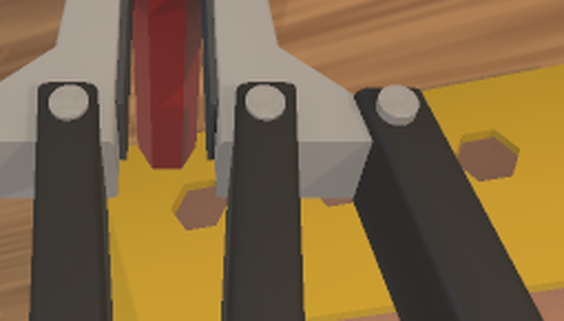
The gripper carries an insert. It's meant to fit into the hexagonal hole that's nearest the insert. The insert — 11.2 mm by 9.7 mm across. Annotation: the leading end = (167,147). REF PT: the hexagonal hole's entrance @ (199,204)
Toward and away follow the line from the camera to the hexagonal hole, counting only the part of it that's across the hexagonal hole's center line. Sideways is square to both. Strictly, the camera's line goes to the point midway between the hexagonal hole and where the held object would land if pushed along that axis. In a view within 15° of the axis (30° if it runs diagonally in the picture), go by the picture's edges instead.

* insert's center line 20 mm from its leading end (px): (167,84)
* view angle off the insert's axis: 32.2 deg
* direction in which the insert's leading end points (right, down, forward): [0.00, 0.69, 0.72]
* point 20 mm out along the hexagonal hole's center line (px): (175,151)
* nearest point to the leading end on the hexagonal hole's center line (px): (170,141)
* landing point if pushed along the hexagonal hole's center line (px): (196,210)

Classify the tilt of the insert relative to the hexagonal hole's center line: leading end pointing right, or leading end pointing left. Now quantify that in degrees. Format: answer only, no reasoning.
13.5 deg left

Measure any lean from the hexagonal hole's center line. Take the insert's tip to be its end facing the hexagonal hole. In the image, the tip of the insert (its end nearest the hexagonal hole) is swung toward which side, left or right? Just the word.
left

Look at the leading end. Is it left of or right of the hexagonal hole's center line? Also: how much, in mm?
1.1 mm left

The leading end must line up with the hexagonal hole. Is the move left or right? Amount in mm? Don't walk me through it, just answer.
1.1 mm right

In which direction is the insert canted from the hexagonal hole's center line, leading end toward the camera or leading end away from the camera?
away

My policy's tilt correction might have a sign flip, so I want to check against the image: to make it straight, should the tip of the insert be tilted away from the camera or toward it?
The tip should be tilted toward the camera.
